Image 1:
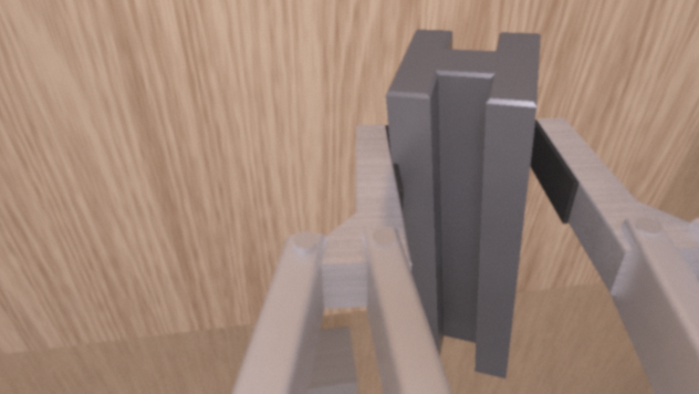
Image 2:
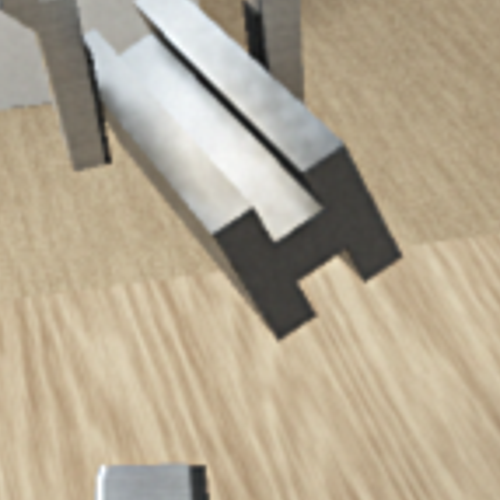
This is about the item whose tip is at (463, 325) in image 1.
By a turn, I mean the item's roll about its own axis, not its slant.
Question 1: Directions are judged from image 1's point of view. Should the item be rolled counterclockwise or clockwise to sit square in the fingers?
Counterclockwise
